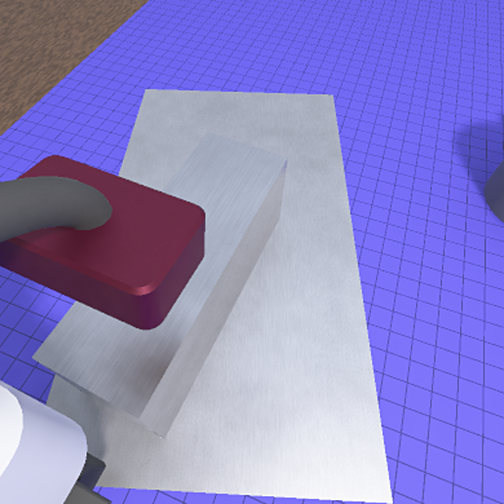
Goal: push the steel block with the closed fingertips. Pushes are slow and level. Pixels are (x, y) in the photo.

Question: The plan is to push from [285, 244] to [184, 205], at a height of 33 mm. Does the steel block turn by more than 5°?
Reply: Yes.
